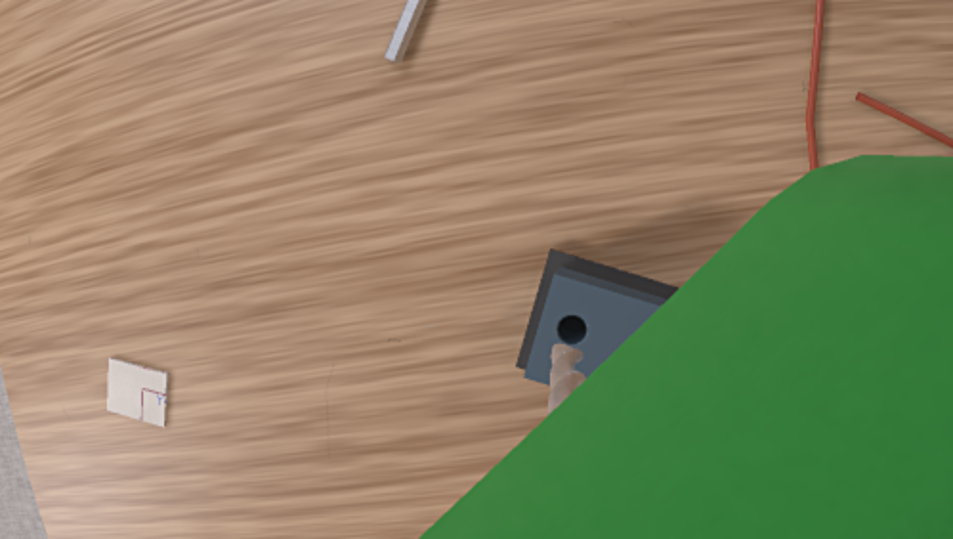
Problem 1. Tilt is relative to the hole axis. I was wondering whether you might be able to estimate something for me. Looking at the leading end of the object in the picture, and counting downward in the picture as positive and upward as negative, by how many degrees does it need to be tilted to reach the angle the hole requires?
+4°

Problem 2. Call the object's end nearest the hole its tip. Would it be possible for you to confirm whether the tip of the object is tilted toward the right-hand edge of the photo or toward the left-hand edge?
It is tilted toward the left-hand edge.
